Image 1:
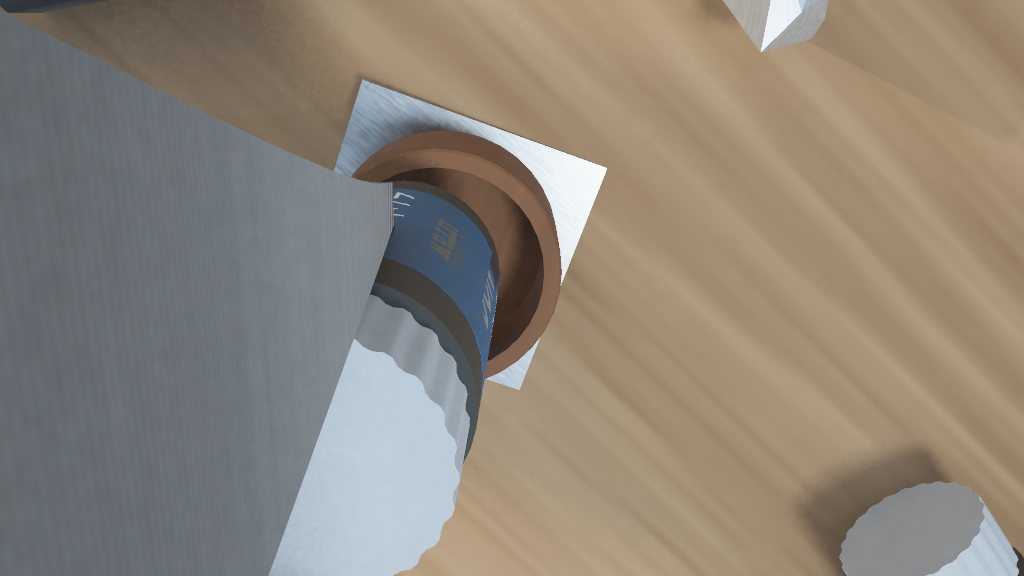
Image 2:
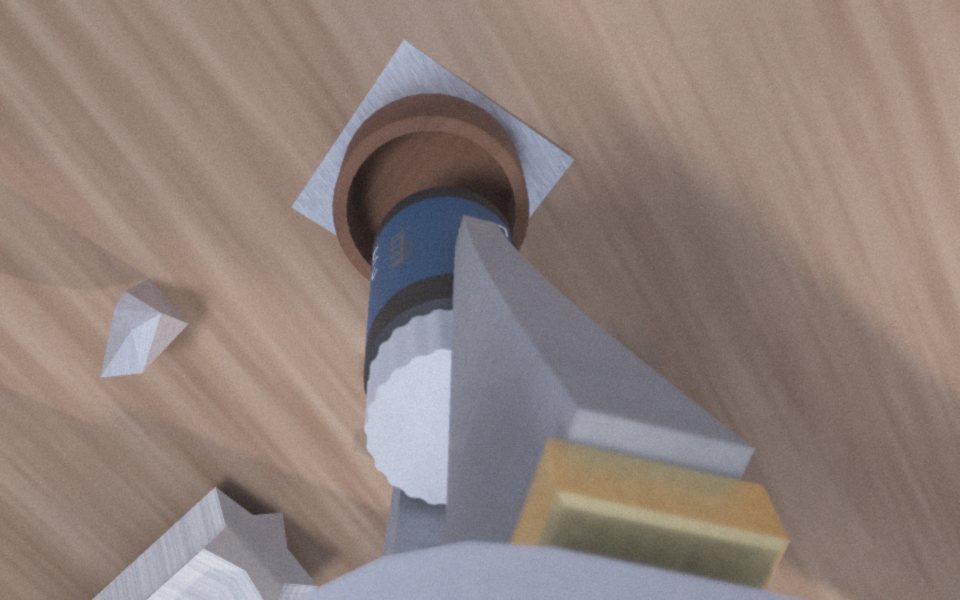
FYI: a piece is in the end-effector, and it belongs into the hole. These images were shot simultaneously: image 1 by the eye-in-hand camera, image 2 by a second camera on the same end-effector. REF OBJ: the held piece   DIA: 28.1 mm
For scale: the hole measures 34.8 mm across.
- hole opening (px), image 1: (437, 273)
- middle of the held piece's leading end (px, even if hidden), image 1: (408, 268)
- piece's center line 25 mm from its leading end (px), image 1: (382, 323)
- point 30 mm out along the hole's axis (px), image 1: (421, 338)
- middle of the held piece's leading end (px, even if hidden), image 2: (443, 249)
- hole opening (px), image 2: (431, 213)
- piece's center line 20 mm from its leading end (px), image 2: (447, 293)
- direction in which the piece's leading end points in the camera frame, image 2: [-0.07, -0.44, 0.90]
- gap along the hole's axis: 9 mm
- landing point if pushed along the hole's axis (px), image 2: (443, 233)
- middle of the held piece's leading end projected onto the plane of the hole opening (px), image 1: (414, 252)

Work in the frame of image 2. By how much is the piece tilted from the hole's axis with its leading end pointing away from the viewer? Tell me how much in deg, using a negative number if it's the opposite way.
-0.9

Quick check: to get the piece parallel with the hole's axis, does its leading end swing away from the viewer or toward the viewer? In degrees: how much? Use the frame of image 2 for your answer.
0.9° away

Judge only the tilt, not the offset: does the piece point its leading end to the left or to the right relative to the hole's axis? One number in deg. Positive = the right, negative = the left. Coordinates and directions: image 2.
-1.9

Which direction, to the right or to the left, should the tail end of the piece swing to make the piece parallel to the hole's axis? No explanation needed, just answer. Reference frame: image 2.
left

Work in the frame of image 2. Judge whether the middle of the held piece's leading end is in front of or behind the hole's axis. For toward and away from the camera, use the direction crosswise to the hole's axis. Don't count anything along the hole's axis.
behind
